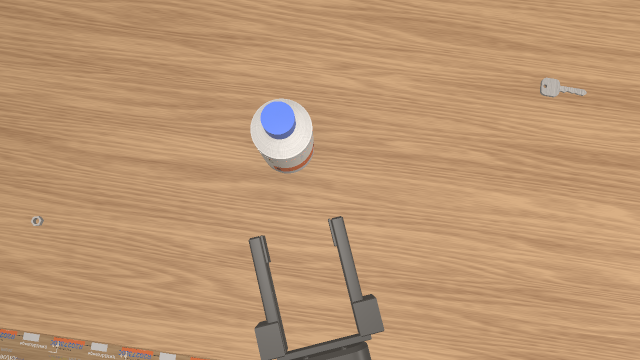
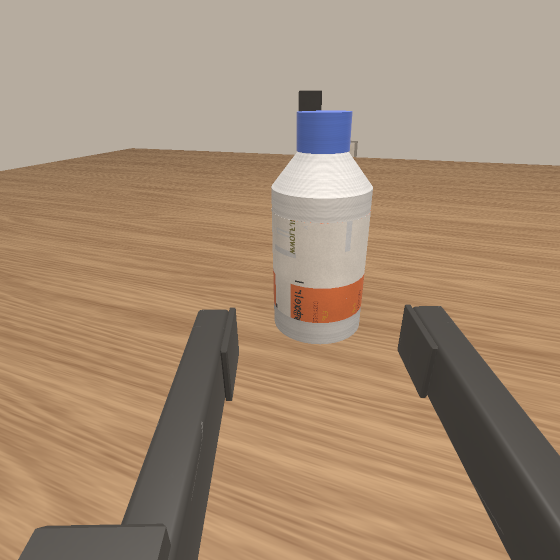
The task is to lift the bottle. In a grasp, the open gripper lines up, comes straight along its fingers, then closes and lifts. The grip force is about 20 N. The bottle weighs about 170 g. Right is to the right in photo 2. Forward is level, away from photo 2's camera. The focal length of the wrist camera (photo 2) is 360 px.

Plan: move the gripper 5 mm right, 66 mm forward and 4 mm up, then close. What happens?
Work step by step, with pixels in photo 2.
Open fingertips: (260, 253) and (375, 251)
Their height above the table: 56 mm
Way in: clear.
The fingers overlap it by 7 mm from their tips.
They meet a corner or a slope.
That's too steep for friction to hold.
Answer: It slips out as the fingers close.

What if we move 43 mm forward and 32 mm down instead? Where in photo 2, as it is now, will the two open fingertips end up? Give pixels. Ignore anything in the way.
(250, 334) and (367, 332)

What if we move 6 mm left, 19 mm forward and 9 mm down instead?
(228, 321) and (369, 319)

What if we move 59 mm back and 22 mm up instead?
(202, 404) and (501, 399)

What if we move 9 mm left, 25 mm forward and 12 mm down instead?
(224, 321) and (360, 319)

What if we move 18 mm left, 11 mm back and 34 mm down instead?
(195, 419) and (352, 416)

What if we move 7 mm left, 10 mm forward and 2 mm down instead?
(222, 320) and (374, 318)

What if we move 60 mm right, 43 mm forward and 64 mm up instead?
(387, 138) and (540, 135)

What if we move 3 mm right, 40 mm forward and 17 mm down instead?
(254, 313) and (378, 311)
